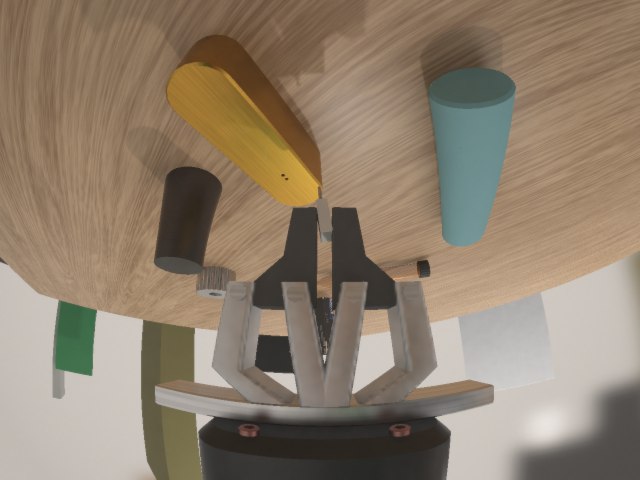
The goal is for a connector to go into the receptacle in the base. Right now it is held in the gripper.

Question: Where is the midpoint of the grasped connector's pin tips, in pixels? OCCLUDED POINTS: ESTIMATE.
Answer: (319,189)
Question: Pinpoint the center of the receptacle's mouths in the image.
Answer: (284,177)
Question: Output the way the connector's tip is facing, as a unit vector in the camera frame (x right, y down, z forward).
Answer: [-0.13, -0.86, 0.50]
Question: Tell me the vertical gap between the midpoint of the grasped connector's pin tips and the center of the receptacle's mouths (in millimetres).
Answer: 10 mm
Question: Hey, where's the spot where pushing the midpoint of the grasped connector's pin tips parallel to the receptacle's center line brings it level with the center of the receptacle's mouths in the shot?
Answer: (317,167)
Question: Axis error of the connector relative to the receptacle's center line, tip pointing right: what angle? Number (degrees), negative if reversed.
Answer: -4
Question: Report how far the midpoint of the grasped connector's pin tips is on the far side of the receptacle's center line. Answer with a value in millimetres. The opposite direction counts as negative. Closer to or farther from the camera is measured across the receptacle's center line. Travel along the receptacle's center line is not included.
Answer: -5
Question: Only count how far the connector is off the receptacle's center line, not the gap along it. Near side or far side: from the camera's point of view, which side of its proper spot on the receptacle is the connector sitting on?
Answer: Near side
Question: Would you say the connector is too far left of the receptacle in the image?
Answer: No
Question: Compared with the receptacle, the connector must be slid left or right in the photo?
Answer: Left
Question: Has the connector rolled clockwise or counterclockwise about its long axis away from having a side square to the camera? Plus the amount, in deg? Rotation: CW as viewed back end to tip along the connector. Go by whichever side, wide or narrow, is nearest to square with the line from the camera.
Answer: Unclear from this view: probably between 15° clockwise and 23° counterclockwise. A closer look or another angle would help.
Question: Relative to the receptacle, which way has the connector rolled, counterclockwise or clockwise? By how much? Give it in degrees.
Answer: Hard to tell from this view: somewhere between 30° clockwise and 8° counterclockwise. I'd look again from closer, or from another side.
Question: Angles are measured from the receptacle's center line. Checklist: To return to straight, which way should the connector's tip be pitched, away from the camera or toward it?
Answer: The tip should be pitched 6° toward the camera.
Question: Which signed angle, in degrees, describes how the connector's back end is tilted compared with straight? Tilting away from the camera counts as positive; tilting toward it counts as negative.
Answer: -6°
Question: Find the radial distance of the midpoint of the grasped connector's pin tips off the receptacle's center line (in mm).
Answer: 13 mm
